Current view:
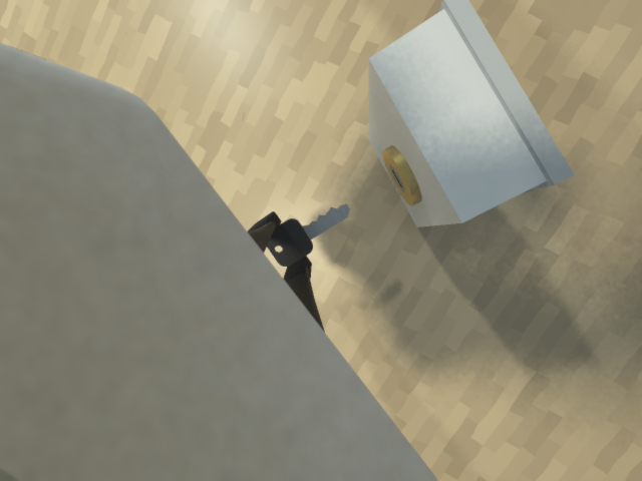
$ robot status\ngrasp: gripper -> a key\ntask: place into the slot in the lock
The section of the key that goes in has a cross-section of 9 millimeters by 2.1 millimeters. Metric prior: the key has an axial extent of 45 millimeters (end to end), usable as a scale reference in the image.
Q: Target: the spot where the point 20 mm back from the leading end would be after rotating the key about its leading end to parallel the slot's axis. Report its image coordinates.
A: (314, 225)
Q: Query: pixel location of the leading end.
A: (348, 206)
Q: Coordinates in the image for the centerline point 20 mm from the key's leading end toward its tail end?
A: (314, 227)
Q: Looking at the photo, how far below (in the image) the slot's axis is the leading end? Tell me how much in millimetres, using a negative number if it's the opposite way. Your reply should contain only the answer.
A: 0.1
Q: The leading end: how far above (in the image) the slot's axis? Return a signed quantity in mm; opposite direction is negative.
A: -0.1
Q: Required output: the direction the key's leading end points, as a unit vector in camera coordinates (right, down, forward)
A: [0.85, -0.52, -0.03]
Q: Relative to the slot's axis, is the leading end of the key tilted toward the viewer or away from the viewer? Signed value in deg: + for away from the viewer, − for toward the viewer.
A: 9
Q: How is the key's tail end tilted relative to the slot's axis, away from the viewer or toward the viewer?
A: toward
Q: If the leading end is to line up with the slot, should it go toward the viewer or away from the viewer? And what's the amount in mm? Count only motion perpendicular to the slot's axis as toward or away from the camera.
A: Can't tell exactly from this view: somewhere between 6.0 mm toward and 6.0 mm away. I'd look again from closer, or from another side.
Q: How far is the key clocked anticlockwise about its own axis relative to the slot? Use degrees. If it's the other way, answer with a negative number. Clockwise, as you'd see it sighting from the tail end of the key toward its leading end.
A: -18
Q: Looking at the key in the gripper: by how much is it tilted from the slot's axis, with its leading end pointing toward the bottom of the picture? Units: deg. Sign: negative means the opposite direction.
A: -2
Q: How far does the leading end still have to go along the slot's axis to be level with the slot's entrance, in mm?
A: 26.8 mm
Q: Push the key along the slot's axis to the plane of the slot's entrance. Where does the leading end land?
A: (397, 179)
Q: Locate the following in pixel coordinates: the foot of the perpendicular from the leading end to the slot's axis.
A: (348, 206)
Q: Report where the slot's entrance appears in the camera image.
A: (397, 178)
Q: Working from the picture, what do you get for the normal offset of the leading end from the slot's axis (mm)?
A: 0.9
